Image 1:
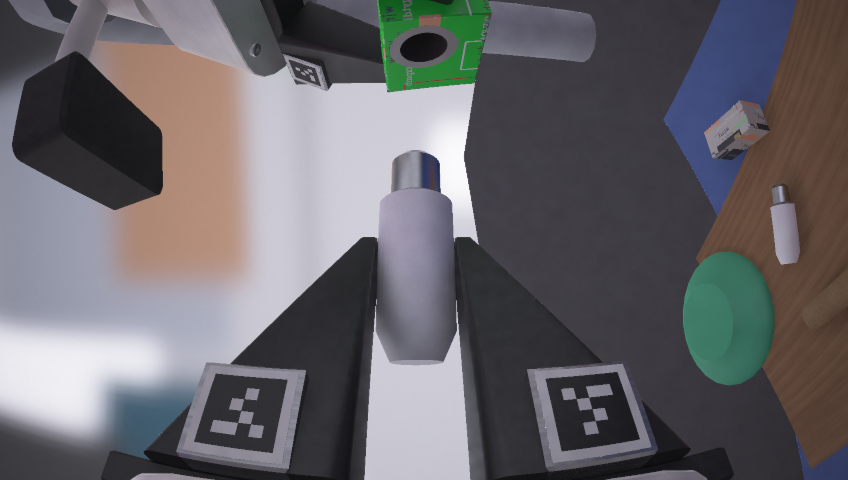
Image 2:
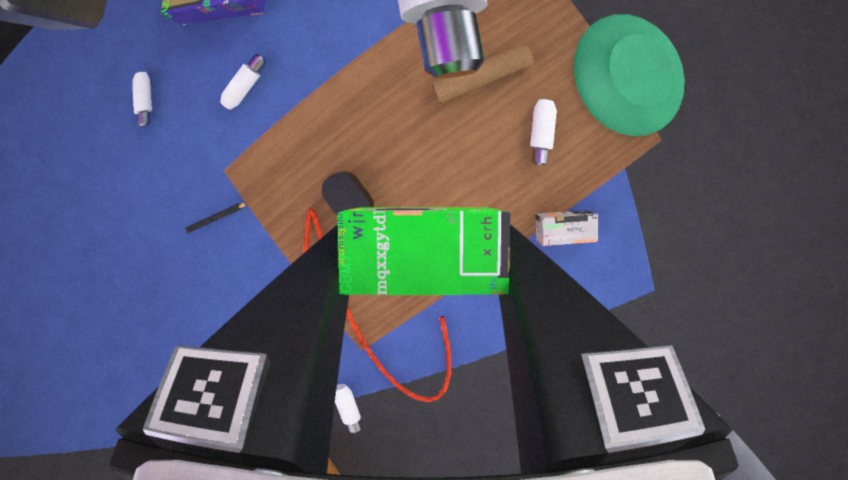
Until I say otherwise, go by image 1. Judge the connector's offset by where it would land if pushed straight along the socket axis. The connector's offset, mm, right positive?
-7.2 mm
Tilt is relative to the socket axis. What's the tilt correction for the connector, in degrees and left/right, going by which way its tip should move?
7.2° left
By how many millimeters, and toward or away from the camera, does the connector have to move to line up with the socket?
10.1 mm toward the camera.
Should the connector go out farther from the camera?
No
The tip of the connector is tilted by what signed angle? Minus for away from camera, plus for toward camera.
-10.8°
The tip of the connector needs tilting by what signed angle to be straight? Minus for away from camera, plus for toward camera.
+10.8°
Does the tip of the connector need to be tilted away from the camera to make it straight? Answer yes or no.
no
